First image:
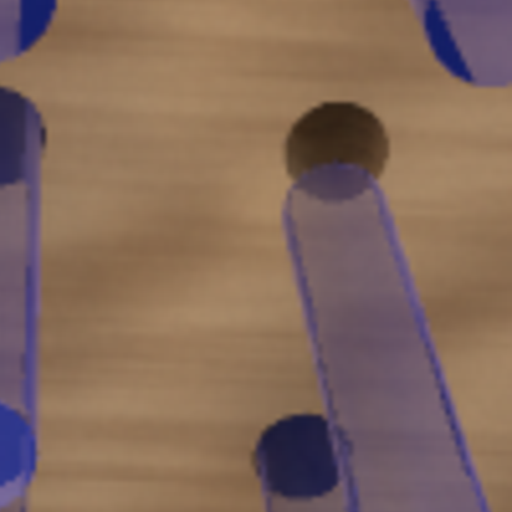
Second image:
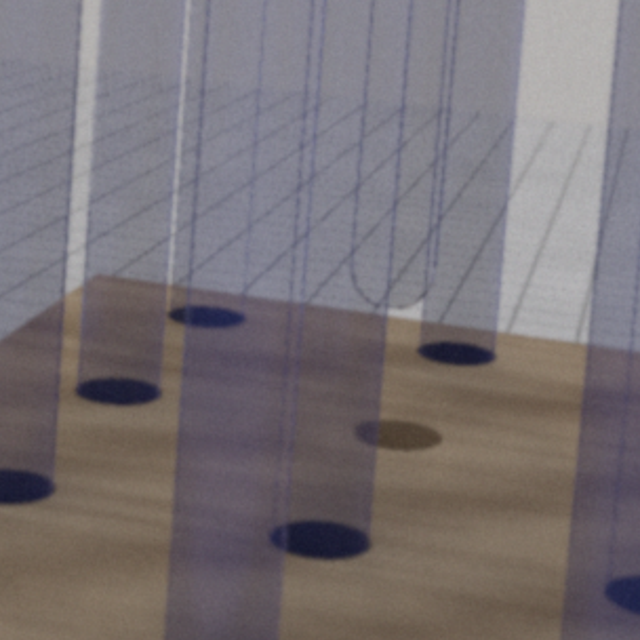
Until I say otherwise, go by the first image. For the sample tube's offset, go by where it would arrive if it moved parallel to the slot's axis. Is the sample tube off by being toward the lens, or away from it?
Toward the lens, 1.5 mm.
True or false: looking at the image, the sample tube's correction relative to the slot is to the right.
True
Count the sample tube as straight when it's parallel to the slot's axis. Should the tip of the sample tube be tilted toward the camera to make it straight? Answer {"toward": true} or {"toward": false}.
{"toward": false}
